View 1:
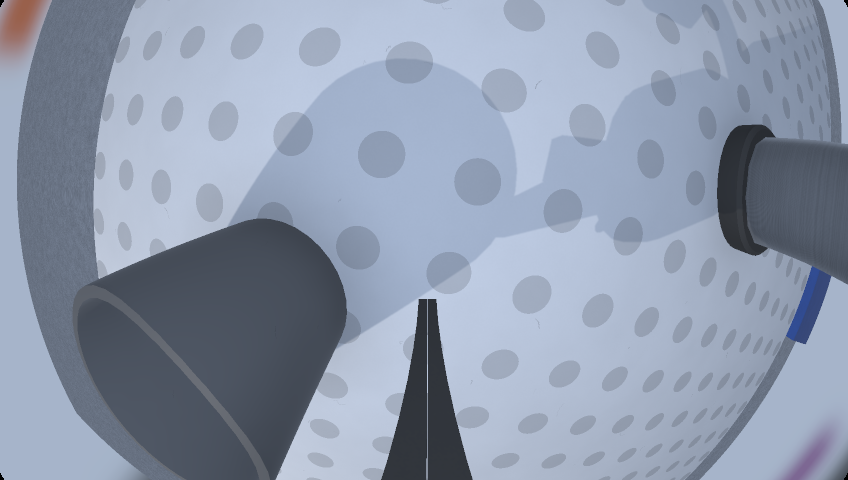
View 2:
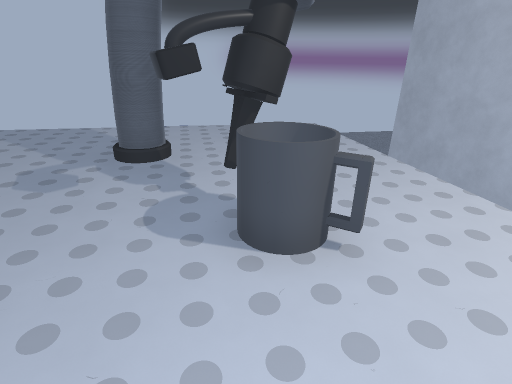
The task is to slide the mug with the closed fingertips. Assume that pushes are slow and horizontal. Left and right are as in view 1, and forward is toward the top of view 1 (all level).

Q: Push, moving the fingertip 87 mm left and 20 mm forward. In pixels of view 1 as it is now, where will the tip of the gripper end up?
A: (205, 250)

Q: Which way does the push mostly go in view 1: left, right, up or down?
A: left

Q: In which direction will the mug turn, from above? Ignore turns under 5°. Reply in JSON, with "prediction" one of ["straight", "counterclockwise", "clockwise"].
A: {"prediction": "counterclockwise"}
